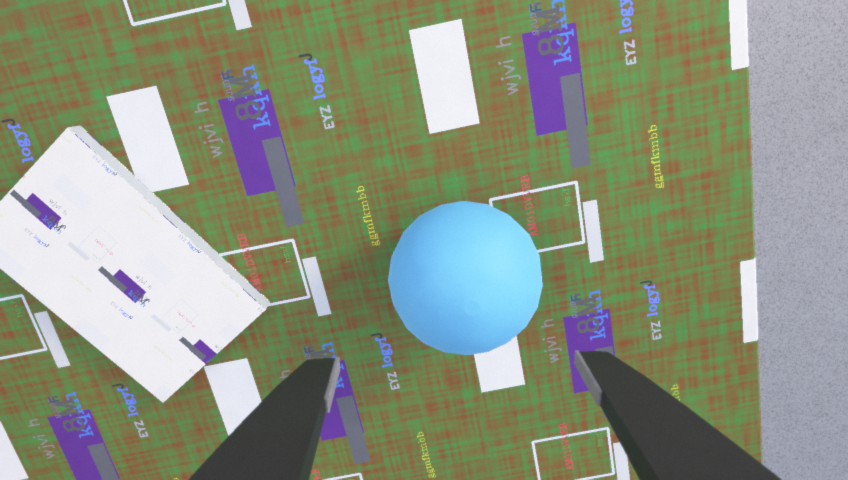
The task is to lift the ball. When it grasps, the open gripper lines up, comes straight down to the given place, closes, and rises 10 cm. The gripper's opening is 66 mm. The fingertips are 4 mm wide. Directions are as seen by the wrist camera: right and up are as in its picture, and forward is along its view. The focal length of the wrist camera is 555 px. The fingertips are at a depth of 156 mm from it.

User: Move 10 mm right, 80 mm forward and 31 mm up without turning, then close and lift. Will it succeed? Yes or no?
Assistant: No
